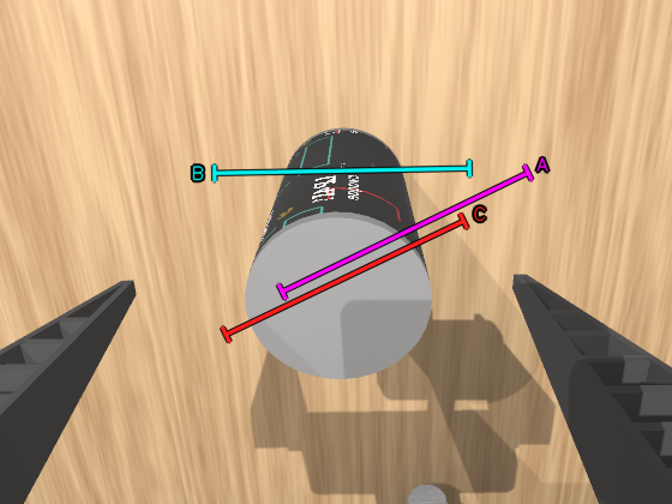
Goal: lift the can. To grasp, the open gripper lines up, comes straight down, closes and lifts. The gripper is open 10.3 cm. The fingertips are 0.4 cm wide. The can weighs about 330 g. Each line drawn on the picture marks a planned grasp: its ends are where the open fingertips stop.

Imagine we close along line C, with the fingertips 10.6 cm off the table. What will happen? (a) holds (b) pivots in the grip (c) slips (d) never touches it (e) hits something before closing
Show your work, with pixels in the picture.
Open fingertips: (226, 334) and (463, 221)
Way in: clear.
The fingers overlap it by 1.6 cm from their tips.
Width at the pads: 6.5 cm
Once gripped, the pads press on it head-on.
Weight: about 330 g
Center of mass: (341, 232), 0.1 cm horizontally from the middle of where it's gripped
The pads can hold that.
Answer: a
